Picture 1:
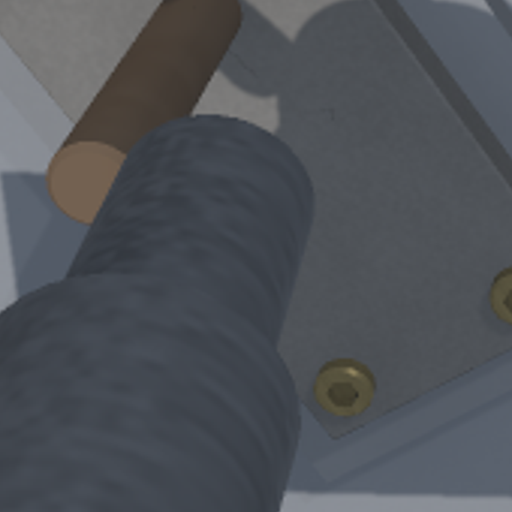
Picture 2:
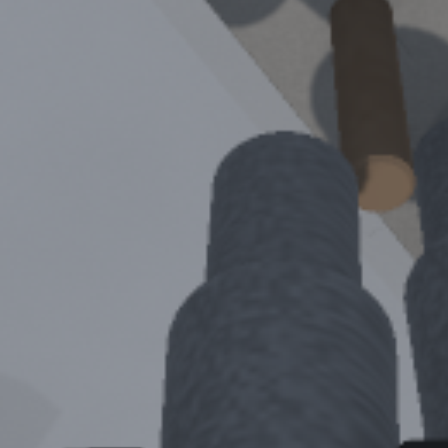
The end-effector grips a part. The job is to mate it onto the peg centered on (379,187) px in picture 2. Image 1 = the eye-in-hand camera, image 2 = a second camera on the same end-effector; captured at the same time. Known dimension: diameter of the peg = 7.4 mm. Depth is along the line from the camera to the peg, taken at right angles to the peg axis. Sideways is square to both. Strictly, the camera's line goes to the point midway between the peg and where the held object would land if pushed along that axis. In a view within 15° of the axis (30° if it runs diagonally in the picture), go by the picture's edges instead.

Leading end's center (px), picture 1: (217, 198)
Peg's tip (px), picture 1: (91, 188)
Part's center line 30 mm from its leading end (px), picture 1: (106, 478)
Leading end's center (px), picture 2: (285, 190)
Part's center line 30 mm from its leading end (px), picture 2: (280, 397)
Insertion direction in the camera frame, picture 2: [-0.02, -0.47, 0.88]
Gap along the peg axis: 0.5 mm
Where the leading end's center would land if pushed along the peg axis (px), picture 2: (285, 187)
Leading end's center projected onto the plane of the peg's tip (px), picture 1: (218, 194)
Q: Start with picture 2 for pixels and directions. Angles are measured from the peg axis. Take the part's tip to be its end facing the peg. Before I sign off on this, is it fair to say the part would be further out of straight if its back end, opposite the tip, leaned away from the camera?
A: No
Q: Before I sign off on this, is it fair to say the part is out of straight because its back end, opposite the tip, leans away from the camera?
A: No
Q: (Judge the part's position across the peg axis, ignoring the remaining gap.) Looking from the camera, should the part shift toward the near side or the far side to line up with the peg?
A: Far side
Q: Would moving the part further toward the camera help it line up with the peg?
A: No
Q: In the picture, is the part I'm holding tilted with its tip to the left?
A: No
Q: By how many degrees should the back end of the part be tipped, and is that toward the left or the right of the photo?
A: 2°, toward the right.
